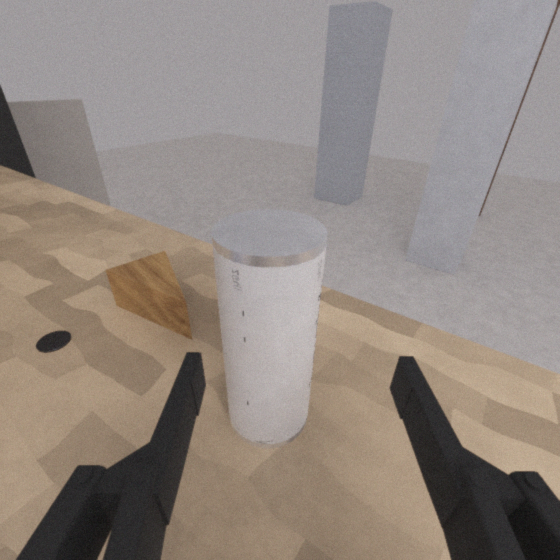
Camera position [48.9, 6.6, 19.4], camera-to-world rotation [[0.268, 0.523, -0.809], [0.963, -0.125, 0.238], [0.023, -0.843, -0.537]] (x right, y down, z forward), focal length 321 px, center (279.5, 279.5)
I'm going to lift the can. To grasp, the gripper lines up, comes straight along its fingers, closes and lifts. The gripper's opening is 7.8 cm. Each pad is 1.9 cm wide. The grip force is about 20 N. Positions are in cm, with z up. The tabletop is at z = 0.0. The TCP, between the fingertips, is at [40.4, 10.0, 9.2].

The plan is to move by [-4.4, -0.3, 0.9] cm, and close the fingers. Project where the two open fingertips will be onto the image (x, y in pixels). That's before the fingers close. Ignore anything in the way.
[189, 293] and [344, 296]

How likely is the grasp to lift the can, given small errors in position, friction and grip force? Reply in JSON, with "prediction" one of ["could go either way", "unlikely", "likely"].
{"prediction": "likely"}

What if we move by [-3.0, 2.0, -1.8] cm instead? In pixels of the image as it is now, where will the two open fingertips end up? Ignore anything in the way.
[242, 343] and [389, 345]

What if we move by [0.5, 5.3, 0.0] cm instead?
[328, 355] and [506, 358]

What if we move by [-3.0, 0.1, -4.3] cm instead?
[209, 382] and [348, 384]

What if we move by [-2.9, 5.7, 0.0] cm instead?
[310, 307] and [458, 309]

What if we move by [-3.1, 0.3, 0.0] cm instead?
[205, 321] and [364, 324]

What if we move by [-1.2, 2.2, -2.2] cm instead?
[252, 372] and [409, 374]

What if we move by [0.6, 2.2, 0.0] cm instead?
[260, 369] and [449, 372]

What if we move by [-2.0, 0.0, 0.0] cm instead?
[200, 337] and [370, 340]
